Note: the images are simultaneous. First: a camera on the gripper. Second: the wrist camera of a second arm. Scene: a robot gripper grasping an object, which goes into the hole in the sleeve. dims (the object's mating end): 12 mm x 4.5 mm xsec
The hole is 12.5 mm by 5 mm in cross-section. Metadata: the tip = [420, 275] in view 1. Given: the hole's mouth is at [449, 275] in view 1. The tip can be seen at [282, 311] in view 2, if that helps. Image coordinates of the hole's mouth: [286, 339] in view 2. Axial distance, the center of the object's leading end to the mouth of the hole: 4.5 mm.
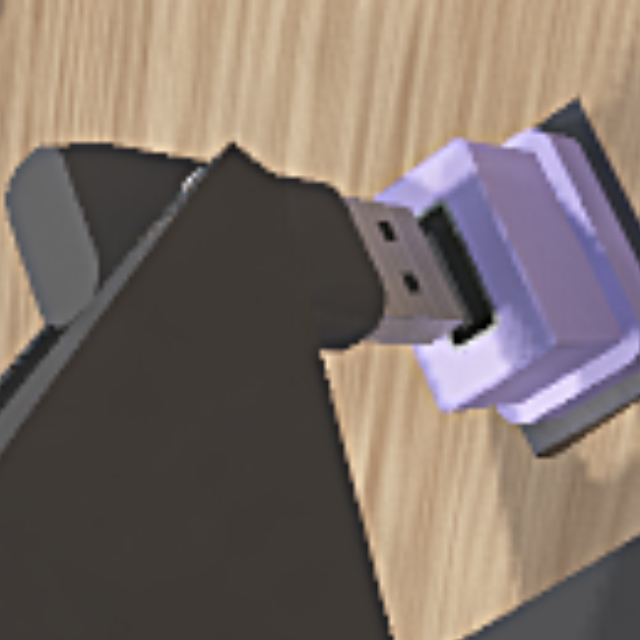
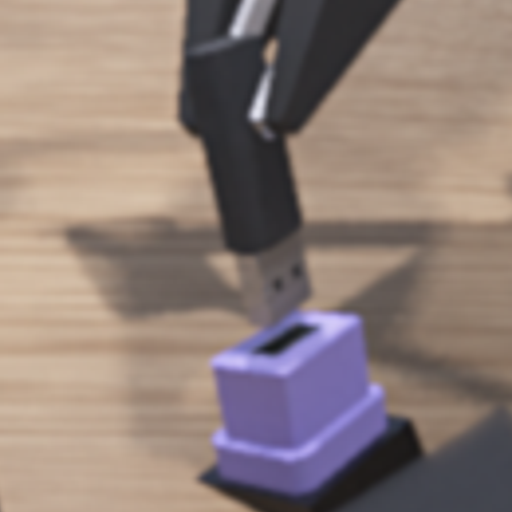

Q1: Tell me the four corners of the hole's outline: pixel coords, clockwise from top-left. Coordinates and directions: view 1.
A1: [403, 229], [442, 202], [496, 323], [456, 348]
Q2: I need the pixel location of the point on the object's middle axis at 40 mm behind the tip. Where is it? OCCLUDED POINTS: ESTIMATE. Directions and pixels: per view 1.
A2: [72, 237]
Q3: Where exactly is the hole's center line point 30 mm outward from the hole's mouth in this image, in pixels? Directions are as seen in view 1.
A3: [220, 269]
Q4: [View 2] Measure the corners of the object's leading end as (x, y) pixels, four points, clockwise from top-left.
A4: [249, 327], [290, 295], [314, 296], [273, 329]
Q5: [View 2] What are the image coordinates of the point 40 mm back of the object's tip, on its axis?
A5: [225, 56]
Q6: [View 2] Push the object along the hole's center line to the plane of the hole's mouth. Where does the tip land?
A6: [287, 339]
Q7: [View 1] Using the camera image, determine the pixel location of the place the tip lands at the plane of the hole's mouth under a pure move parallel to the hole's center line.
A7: [449, 276]
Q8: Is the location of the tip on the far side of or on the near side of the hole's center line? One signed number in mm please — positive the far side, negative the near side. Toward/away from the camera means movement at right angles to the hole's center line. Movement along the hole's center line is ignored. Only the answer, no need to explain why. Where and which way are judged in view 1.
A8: 0.0
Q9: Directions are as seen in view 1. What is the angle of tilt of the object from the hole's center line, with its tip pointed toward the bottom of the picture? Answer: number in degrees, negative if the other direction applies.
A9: 3
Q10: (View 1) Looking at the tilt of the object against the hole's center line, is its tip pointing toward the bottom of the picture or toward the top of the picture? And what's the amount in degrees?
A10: down, 3 degrees
